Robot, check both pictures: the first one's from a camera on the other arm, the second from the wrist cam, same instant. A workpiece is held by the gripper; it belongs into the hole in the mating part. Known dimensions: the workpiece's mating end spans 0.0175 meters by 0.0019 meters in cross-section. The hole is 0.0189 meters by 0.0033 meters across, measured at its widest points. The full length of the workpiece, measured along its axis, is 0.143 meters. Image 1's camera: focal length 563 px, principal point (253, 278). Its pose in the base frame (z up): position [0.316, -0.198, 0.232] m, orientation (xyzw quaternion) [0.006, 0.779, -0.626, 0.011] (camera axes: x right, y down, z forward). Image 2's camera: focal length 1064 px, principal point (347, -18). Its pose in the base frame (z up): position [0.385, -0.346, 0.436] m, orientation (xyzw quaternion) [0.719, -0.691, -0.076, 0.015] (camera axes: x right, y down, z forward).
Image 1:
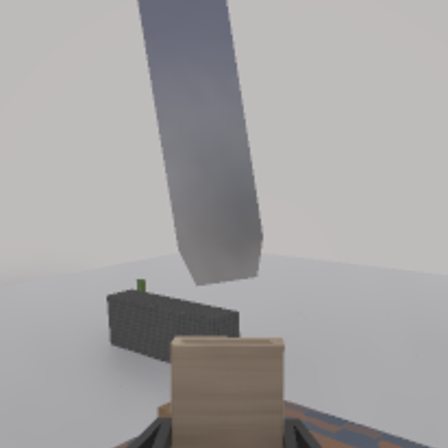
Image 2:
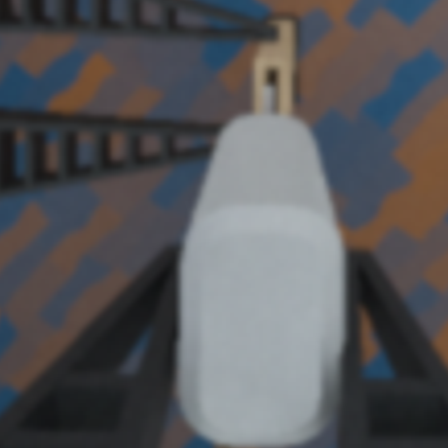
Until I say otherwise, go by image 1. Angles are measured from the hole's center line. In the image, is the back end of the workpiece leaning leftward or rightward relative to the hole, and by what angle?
Leftward, 9.0°

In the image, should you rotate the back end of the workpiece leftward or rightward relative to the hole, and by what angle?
Rightward, 9.0°

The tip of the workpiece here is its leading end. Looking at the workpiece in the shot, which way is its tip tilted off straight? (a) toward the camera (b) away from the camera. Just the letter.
a

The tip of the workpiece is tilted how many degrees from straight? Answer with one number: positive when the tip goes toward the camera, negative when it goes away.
+3.4°

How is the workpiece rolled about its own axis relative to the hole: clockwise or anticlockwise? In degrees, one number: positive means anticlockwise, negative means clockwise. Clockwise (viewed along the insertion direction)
0.0

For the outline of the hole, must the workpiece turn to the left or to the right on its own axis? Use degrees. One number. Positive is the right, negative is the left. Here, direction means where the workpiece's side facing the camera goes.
0.0

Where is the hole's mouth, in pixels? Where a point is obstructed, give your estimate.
(228, 340)

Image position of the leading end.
(227, 281)

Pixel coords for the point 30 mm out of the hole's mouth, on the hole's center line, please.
(228, 196)

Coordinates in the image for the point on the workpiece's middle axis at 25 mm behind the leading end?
(207, 160)

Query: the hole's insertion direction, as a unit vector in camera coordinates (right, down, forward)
[-0.01, 0.99, 0.11]

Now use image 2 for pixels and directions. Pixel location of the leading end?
(267, 121)

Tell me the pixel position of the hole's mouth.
(270, 106)

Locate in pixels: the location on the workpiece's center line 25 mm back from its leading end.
(266, 137)

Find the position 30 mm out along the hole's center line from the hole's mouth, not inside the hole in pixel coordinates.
(262, 146)

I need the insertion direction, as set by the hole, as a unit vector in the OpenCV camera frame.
[-0.02, -0.16, 0.99]

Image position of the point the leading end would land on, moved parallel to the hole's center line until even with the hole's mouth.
(270, 105)

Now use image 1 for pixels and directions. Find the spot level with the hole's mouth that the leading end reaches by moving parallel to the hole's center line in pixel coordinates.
(227, 341)

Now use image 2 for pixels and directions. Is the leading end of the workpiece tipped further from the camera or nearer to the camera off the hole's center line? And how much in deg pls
9.5° further
